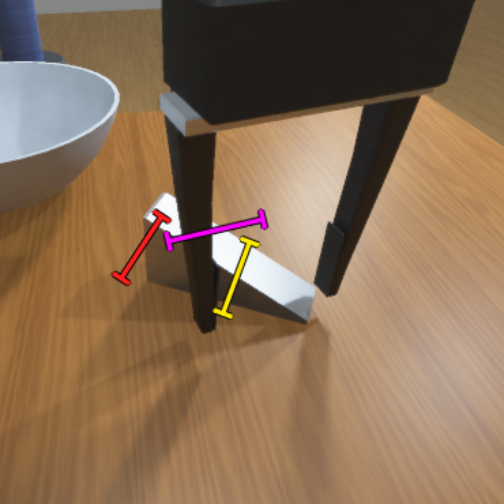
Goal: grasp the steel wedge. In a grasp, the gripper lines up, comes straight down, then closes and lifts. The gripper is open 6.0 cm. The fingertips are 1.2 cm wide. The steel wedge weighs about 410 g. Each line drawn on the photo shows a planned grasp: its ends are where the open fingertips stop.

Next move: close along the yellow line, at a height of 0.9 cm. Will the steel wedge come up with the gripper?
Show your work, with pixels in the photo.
Open fingertips: [222, 313] and [249, 241]
Way in: clear.
The fingers overlap it by 1.5 cm from their tips.
Width at the pads: 2.5 cm
Once gripped, the pads press on it head-on.
Weight: about 410 g
Center of mass: [208, 260], 1.6 cm horizontally from the middle of where it's gripped
The pads can hold that.
Answer: Yes.
